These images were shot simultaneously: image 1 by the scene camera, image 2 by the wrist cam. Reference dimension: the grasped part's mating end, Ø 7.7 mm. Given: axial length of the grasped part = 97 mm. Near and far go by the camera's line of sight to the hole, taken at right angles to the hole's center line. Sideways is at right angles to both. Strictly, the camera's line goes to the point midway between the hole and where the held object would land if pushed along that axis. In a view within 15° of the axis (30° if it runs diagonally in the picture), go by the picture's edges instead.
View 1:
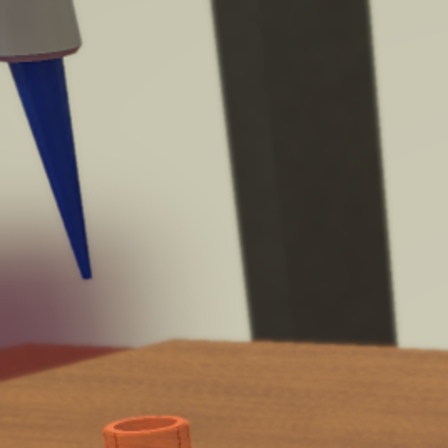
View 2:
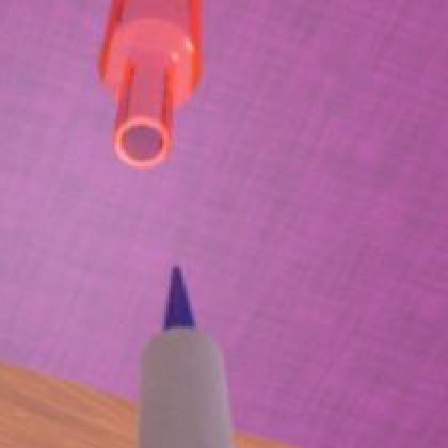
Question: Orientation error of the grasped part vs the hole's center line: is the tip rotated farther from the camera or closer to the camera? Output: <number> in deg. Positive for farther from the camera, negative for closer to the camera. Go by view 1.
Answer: +9.3
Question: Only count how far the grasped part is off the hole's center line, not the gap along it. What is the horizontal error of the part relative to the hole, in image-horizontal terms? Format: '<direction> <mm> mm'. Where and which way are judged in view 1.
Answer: left 5.0 mm
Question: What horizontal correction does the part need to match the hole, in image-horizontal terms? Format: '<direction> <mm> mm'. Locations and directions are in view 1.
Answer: right 5.0 mm
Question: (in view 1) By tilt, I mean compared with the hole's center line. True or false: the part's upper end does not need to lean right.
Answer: false
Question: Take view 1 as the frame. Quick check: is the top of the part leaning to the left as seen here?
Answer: Yes.
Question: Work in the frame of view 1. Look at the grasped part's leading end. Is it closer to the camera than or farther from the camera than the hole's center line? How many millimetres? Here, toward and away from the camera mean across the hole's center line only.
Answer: Farther, 17.2 mm
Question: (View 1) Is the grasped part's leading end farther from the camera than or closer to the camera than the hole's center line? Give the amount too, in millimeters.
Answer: Farther, 17.2 mm
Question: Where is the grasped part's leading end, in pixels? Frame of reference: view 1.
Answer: (87, 278)
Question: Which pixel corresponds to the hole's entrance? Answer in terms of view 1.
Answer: (145, 424)
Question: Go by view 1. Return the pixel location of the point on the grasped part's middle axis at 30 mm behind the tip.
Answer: (37, 69)
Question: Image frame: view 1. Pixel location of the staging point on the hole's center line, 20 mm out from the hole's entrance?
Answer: (124, 286)
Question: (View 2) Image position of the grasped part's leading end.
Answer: (176, 269)
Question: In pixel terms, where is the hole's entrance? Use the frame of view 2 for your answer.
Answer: (142, 142)
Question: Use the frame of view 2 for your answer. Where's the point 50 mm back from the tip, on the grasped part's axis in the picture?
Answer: (184, 434)
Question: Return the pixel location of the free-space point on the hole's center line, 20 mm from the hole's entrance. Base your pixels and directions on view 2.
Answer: (136, 196)
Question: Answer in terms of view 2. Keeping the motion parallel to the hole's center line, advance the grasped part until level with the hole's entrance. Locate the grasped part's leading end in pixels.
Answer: (178, 211)
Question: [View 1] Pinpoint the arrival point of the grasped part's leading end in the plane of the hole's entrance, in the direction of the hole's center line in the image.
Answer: (107, 405)
